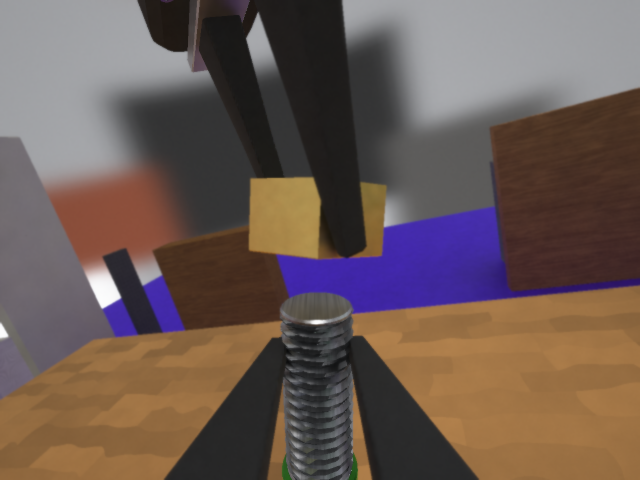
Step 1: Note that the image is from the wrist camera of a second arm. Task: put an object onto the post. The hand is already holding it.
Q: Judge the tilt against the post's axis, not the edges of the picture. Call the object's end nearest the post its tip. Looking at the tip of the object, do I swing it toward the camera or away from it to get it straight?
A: Away
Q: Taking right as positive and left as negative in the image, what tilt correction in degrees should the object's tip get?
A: 4°
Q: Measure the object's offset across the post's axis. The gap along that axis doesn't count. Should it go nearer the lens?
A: Yes
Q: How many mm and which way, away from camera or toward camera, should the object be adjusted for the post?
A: 5.2 mm toward the camera.
